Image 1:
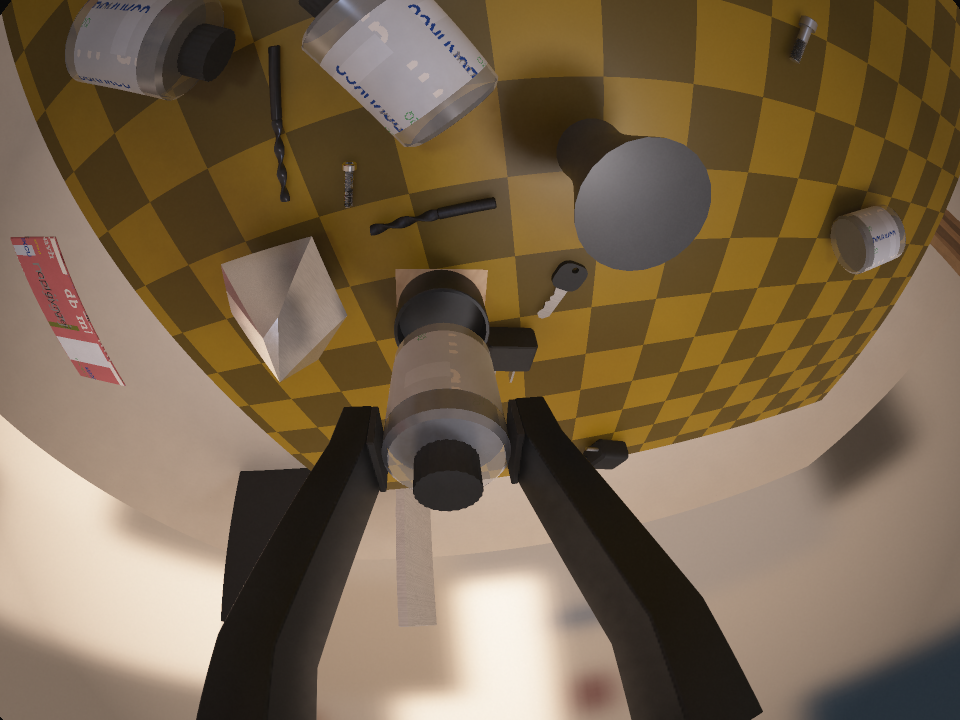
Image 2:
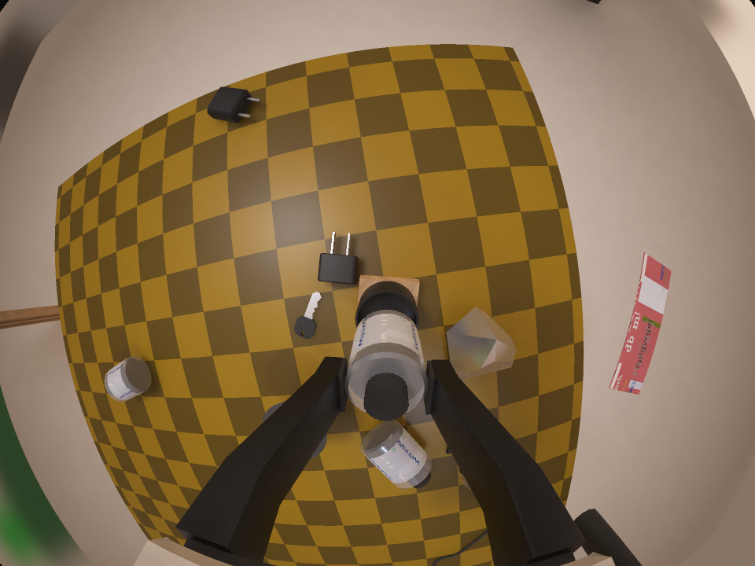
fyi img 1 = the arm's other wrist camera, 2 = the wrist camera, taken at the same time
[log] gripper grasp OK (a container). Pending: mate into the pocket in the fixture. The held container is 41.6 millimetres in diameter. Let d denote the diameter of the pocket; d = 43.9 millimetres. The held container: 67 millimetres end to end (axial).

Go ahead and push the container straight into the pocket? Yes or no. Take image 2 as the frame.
Yes. It's lined up and straight, so push it straight in.
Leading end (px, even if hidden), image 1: (442, 363)
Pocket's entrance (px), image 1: (441, 332)
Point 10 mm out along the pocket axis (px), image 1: (442, 343)
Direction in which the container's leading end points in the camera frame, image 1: [-0.11, -0.57, 0.82]
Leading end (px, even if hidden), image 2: (386, 337)
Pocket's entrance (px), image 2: (386, 320)
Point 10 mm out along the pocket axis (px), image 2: (386, 326)
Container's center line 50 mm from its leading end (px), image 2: (386, 383)
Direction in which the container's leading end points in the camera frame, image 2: [0.03, -0.31, 0.95]
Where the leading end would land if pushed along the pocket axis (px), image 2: (387, 321)
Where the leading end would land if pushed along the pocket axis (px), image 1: (441, 332)
